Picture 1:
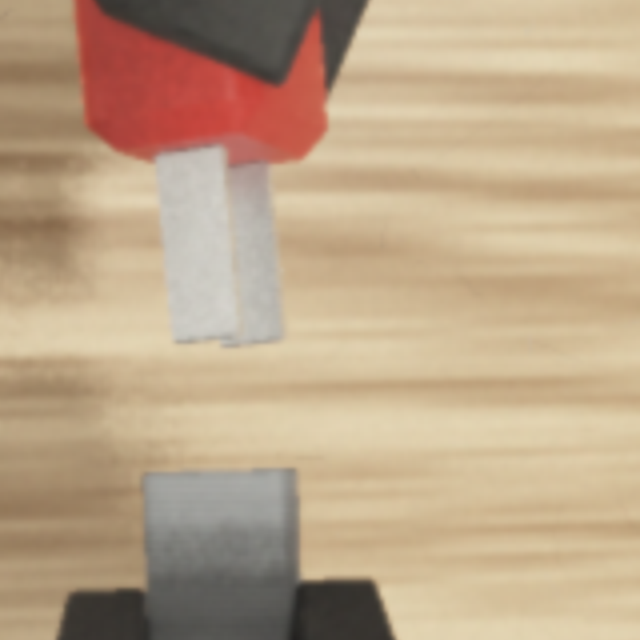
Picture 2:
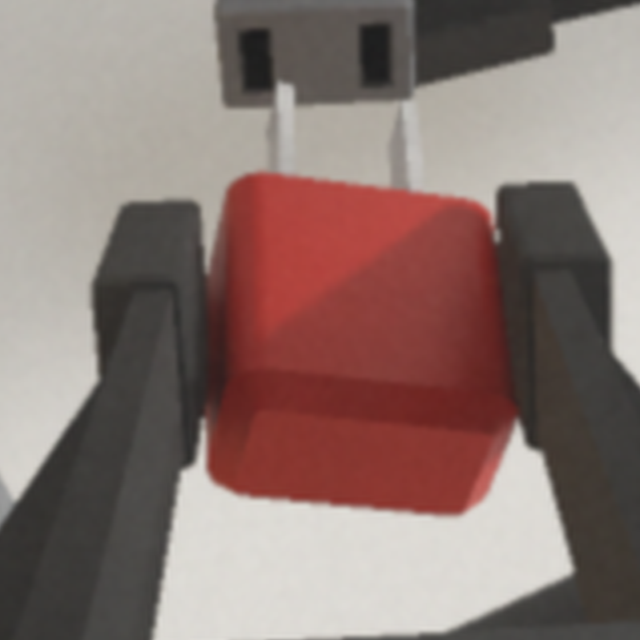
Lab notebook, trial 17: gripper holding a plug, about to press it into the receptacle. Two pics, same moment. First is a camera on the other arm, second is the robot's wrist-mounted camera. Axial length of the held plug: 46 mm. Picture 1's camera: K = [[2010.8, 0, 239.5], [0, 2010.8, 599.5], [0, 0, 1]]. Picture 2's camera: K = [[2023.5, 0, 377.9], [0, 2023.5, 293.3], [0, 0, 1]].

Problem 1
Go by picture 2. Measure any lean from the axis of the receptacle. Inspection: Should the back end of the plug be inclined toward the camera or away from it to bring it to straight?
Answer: The back end should be inclined 4° toward the camera.

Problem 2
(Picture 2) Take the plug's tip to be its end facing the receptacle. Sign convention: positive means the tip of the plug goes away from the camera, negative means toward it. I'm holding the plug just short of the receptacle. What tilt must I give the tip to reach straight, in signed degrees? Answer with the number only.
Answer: 4

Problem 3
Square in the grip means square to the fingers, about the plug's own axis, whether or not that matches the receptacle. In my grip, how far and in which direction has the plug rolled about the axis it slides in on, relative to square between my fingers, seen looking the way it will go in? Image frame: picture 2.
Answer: 14° clockwise

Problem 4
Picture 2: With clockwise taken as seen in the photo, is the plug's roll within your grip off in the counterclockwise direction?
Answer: No

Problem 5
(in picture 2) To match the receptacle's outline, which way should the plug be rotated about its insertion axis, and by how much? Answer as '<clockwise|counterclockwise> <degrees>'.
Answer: counterclockwise 14

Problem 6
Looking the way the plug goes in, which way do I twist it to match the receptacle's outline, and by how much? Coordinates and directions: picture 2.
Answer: Counterclockwise, 14°

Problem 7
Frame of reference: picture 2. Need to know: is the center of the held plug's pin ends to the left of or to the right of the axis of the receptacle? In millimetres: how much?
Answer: 2 mm right

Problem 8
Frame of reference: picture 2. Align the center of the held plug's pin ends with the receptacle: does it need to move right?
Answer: No

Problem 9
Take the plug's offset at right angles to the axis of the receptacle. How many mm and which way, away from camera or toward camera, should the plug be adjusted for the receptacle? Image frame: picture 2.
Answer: 1 mm away from the camera.

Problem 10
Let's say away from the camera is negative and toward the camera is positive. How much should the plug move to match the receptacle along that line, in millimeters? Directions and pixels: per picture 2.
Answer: -1 mm

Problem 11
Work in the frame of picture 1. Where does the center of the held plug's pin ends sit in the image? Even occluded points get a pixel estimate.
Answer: (231, 343)

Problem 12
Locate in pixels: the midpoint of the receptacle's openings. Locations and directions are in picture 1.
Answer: (223, 469)

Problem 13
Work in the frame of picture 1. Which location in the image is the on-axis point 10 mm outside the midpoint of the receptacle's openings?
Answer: (220, 362)

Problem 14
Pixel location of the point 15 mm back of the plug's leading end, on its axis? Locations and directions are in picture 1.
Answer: (216, 179)

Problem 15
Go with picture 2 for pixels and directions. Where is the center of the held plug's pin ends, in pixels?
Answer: (340, 113)

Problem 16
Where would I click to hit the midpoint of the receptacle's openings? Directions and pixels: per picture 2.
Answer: (316, 58)

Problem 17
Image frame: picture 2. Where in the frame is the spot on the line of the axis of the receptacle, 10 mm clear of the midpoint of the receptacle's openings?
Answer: (317, 115)

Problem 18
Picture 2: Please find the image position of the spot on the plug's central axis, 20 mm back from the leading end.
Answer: (349, 251)

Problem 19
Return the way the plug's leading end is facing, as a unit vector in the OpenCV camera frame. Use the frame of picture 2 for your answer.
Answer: [-0.05, -0.71, 0.70]

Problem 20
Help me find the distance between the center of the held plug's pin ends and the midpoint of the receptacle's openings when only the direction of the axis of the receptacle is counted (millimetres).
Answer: 12

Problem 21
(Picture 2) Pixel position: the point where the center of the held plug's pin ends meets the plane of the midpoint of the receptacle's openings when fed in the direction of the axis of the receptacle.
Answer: (337, 47)

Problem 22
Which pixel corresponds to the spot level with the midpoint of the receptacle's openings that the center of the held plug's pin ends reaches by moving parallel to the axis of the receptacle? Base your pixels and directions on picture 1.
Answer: (235, 469)

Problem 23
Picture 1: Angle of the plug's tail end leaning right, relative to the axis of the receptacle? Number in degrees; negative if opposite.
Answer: -4

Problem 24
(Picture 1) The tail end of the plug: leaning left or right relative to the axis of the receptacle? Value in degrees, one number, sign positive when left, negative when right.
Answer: +4
